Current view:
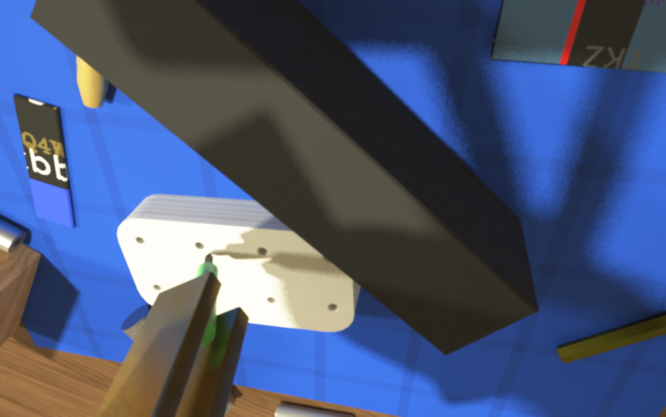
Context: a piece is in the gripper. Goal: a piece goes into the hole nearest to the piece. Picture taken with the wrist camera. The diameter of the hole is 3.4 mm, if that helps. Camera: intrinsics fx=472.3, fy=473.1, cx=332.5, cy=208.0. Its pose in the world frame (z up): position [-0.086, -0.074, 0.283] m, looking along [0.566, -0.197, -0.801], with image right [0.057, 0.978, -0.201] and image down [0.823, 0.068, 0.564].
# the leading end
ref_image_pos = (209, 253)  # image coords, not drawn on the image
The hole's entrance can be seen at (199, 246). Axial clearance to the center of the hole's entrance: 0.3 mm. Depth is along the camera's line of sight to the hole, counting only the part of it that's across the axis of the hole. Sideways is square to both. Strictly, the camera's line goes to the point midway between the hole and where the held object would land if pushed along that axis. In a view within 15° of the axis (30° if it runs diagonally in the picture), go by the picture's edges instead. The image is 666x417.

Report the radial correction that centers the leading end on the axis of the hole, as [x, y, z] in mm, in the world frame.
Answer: [-2.5, -3.3, 0.0]

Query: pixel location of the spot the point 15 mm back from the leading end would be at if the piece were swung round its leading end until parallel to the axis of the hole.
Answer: (190, 283)

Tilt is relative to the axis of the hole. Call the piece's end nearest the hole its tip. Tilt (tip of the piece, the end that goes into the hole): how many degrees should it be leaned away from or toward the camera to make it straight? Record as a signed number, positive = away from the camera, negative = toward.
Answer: -28.9°

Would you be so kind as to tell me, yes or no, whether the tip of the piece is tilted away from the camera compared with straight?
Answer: Yes

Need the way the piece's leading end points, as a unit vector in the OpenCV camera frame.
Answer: [-0.20, -0.27, 0.94]

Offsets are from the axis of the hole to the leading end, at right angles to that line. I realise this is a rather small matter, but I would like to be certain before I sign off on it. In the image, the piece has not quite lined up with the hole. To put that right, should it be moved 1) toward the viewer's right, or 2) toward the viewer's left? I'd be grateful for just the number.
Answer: 2

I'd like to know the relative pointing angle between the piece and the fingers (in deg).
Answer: 20.3 degrees

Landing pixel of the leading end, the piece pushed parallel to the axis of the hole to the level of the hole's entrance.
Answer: (209, 252)

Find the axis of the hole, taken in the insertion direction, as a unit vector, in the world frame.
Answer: [0.00, 0.00, -1.00]

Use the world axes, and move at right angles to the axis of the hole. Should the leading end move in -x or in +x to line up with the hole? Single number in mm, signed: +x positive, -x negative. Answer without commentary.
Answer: -2.5

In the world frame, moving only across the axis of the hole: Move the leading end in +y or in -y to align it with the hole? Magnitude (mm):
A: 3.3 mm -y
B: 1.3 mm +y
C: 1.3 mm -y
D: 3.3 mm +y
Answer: A

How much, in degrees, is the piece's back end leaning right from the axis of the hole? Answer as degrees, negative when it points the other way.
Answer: 8.6

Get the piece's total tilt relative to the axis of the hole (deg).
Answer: 30.0 degrees
